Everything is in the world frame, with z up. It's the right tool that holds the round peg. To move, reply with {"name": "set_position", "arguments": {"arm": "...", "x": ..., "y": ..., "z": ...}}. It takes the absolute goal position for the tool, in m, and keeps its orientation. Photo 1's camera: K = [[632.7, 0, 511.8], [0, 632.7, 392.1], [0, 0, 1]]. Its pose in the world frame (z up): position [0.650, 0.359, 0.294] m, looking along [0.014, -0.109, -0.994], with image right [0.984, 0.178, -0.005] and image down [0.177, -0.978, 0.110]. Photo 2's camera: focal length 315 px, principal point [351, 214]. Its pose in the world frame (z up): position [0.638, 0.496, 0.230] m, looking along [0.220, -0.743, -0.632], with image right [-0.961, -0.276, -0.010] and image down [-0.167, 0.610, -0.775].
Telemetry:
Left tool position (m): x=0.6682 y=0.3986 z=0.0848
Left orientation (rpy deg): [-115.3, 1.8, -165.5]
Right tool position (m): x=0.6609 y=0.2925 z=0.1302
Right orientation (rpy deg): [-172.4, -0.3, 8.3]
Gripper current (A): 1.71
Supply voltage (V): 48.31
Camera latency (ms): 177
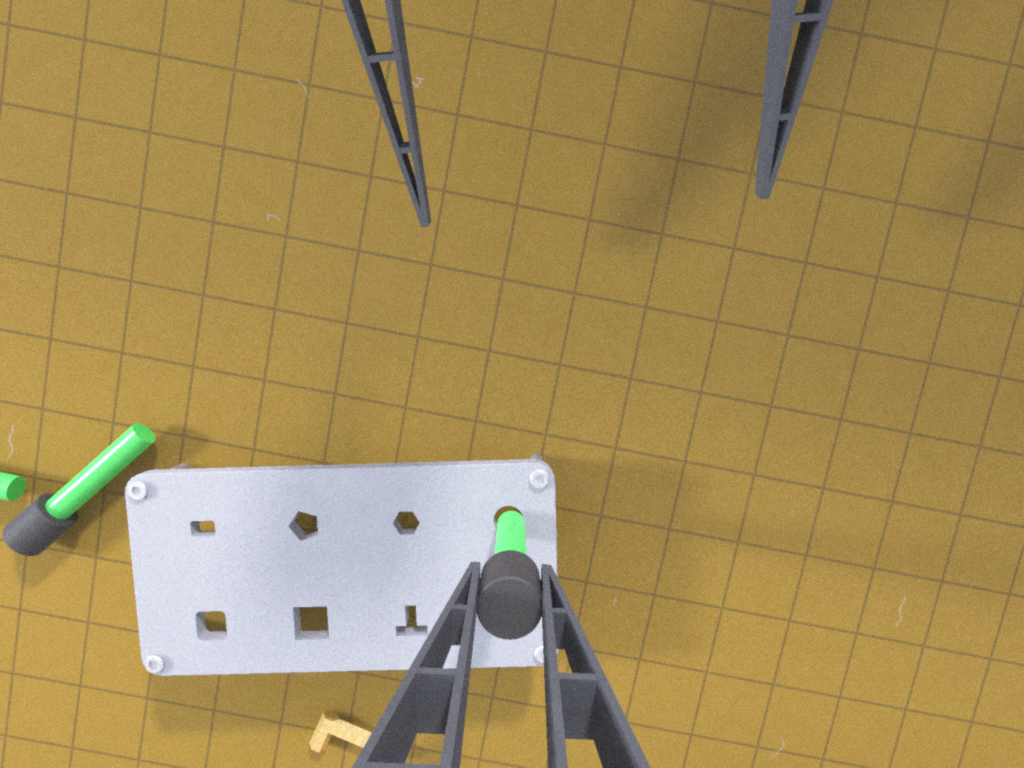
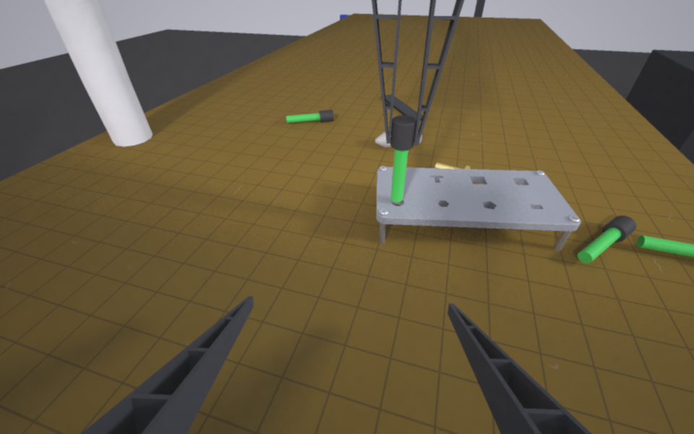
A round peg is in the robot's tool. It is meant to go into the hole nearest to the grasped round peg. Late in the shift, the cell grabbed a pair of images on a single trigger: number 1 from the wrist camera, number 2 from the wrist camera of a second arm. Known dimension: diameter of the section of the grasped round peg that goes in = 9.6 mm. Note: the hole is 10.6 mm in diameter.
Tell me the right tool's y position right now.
0.2925

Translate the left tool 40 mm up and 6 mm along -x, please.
{"name": "set_position", "arguments": {"arm": "left", "x": 0.6622, "y": 0.3986, "z": 0.1248}}

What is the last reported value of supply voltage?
48.31 V
